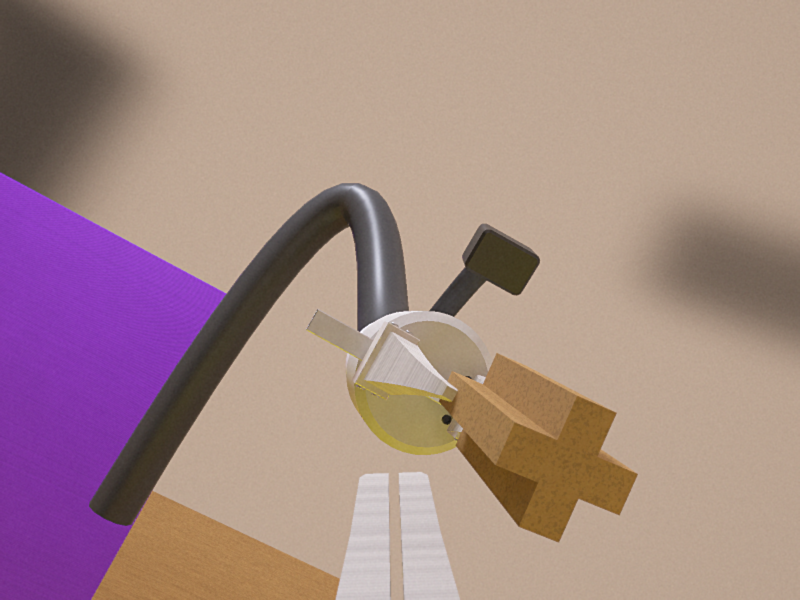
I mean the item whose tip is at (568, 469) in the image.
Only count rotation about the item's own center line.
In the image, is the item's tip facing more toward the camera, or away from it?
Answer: Toward
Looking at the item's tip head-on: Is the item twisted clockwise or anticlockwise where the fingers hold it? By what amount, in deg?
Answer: Anticlockwise, 6°
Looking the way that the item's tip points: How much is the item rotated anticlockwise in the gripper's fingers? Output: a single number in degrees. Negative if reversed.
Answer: -6
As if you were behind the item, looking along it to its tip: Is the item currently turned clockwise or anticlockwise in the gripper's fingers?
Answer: Clockwise
